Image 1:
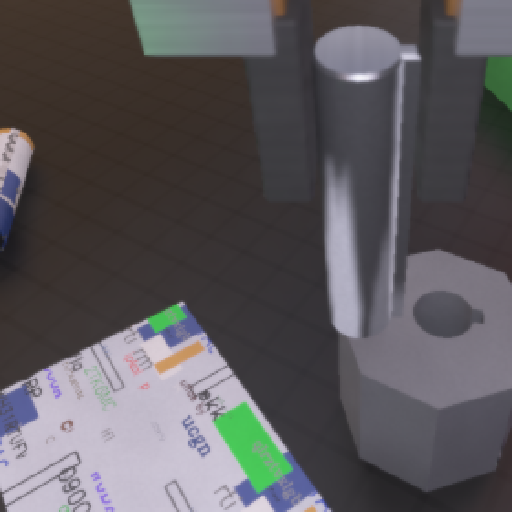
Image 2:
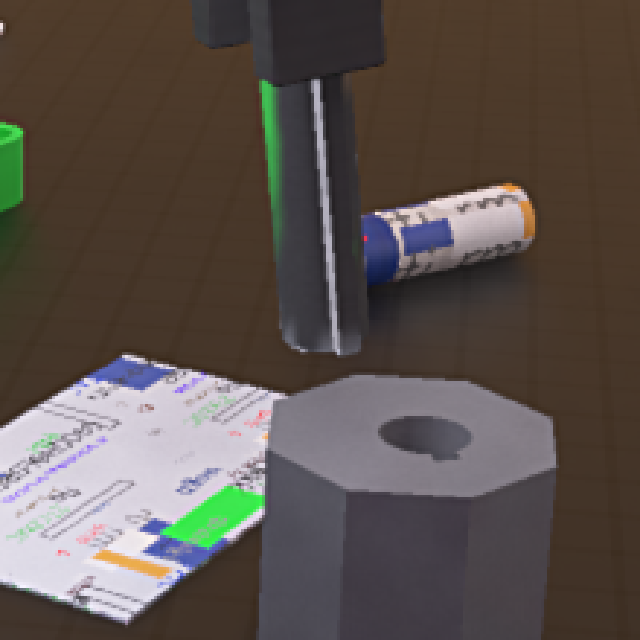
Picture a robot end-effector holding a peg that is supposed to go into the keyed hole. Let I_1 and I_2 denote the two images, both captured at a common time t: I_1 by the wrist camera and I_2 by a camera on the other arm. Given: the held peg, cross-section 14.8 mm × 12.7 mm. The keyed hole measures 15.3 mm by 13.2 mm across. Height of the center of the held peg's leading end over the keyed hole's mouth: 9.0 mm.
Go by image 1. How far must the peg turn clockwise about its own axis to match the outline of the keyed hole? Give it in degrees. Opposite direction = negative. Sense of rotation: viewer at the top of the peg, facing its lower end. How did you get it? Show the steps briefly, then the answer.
Across its lower end, its midline runs from (326, 311) to (394, 311)
Matched to the keyed hole, that would run from (326, 309) to (394, 314)
So it's rolled about 5° counterclockwise
Answer: 5

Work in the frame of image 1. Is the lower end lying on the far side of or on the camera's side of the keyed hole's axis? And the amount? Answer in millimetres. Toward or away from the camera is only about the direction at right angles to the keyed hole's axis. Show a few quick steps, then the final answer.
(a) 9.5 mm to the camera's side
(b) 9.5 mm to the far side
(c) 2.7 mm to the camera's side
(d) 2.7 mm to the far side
Image 1: lower end at (360, 311), keyed hole at (443, 313)
Image 2: lower end at (326, 335), keyed hole at (425, 434)
Let g be the gap along the axis, d the offset away from image 1's camera, and s the offset to the right in image 1
s ≈ -17.2 mm
In image 1 it looks -2.3 mm out along the axis: 0.66 g + 0.75 d + 0.07 s = -2.3
In image 2 it looks -15.3 mm across the axis (right is positive): 0.92 d + 0.38 s = -15.3
Solving: g = 9.2 mm, d = -9.5 mm
Answer: a

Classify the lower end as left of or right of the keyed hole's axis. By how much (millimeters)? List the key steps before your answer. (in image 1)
Lower end at (360, 311), keyed hole at (443, 313)
Gap along the axis ≈ 9.0 mm
Pushed straight in, it lands at (360, 340)
Its miss has a component of 81.0 px left
Scale that way ≈ 4.7 px/mm
Offset = 81.0 / 4.7 = 17.2 mm
Answer: Left, 17.2 mm

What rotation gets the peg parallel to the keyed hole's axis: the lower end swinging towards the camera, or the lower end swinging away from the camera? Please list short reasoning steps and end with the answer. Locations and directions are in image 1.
Lower end at (360, 311)
50 mm back along its center line: (358, 120)
If it were straight, that would be at (364, 96)
The difference has a component of 21.8 px towards the camera
At about 3.57 px/mm, that's 21.8 / 3.57 = 6.1 mm
Its top leans asin(6.1 / 50) = 7° that way, so its lower end points away from the camera
Answer: Towards
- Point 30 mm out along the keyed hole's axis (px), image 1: (457, 209)
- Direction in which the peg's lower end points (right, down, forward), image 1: [0.00, 0.72, 0.69]
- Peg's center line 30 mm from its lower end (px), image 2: (310, 140)
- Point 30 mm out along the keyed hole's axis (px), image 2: (438, 234)
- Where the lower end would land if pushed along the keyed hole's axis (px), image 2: (323, 392)
